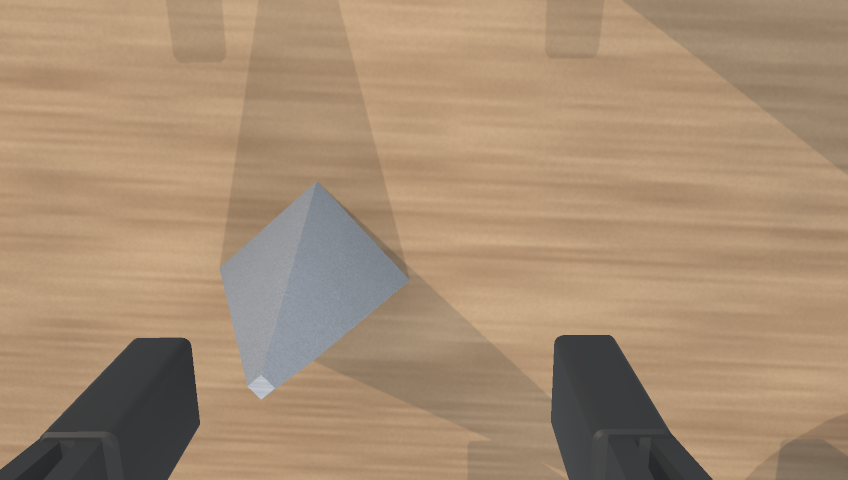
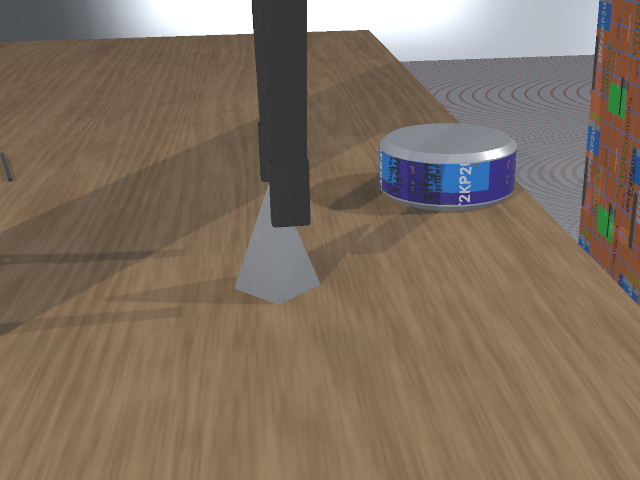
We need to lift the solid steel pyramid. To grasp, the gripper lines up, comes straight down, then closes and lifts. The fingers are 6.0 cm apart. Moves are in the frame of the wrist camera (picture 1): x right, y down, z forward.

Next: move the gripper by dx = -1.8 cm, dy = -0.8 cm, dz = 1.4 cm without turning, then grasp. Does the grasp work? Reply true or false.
true
